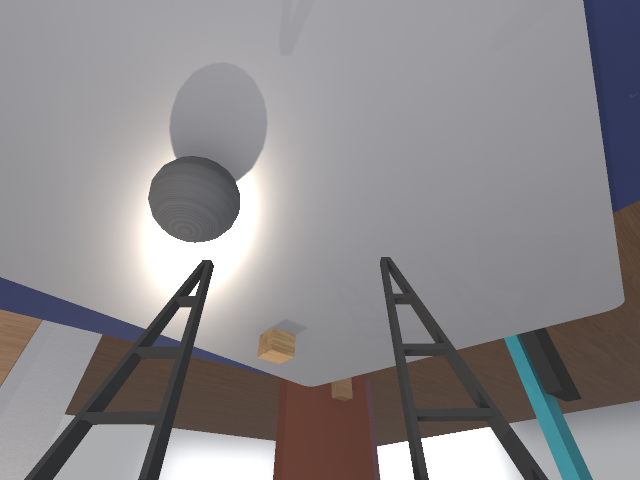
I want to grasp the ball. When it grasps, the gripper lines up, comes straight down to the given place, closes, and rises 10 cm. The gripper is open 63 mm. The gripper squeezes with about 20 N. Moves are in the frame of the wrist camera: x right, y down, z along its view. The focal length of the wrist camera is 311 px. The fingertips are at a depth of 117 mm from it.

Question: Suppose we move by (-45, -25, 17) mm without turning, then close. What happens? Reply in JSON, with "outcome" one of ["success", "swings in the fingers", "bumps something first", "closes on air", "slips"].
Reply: {"outcome": "success"}

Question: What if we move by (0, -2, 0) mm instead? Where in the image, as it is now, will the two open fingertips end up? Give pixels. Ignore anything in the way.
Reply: (212, 256) and (380, 253)

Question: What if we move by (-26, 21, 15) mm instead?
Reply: (163, 309) and (311, 307)

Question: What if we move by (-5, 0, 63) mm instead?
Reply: (242, 254) and (350, 253)

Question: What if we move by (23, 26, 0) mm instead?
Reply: (273, 331) and (441, 329)

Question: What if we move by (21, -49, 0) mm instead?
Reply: (269, 131) and (436, 128)

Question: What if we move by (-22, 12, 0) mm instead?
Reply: (153, 295) and (320, 293)

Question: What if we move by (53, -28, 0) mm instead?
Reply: (354, 189) and (522, 186)

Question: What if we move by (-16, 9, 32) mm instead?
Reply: (203, 275) and (334, 274)
